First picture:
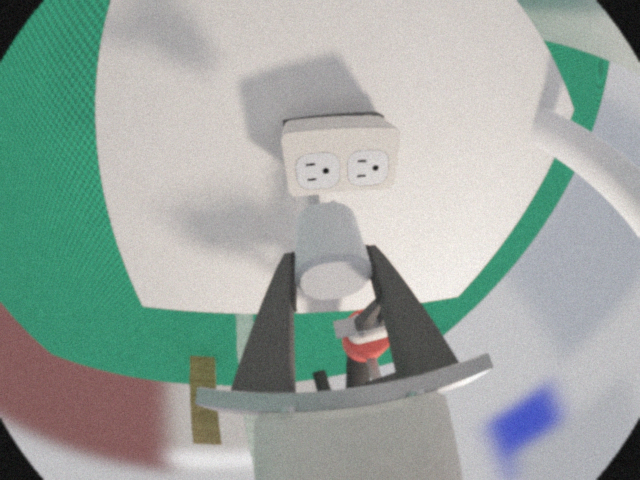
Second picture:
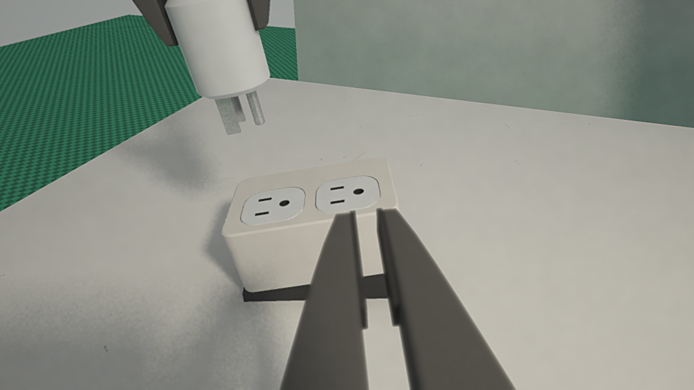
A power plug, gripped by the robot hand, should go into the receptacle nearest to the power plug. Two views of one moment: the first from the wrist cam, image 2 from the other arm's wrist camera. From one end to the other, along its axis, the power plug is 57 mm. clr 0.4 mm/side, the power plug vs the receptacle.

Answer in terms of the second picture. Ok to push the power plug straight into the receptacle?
Yes. It's lined up and straight, so guide it straight in.
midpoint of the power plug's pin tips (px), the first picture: (323, 204)
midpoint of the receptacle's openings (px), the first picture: (318, 171)
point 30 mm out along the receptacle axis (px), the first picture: (321, 191)
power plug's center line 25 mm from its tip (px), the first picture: (327, 231)
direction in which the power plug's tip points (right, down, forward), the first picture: [-0.07, -0.67, 0.74]
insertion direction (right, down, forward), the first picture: [-0.07, -0.67, 0.74]
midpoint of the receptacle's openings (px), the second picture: (273, 204)
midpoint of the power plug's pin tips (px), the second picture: (248, 125)
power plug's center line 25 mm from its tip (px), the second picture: (230, 72)
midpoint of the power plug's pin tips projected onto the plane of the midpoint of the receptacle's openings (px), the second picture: (273, 204)
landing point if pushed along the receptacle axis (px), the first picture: (318, 171)
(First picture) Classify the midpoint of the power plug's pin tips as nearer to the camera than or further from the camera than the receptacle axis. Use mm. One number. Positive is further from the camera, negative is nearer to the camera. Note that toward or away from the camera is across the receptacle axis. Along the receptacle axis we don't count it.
0.0
